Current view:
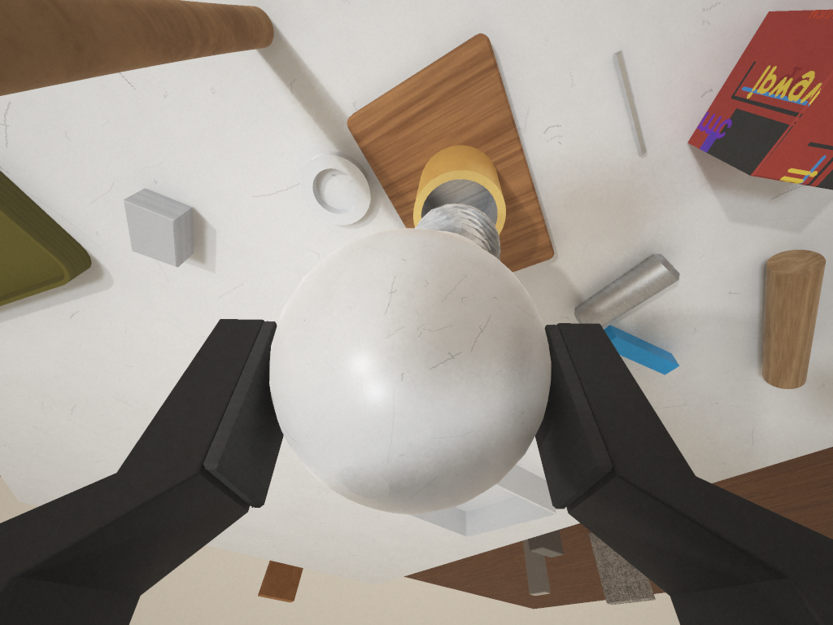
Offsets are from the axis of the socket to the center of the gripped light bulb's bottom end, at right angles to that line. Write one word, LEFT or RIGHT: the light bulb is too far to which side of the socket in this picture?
LEFT
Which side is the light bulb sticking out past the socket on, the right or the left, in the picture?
left
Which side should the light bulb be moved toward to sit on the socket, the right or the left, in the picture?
right
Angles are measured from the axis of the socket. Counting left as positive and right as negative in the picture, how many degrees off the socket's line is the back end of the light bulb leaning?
8°
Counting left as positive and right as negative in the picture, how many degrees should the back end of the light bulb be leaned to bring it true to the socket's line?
-8°
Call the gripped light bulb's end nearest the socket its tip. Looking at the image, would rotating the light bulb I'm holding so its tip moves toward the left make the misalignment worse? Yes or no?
No
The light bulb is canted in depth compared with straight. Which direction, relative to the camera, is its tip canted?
Away from the camera
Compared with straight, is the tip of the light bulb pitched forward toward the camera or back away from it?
The tip is pitched back away from the camera.
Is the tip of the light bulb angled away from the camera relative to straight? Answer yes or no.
yes
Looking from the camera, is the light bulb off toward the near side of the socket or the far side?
Near side
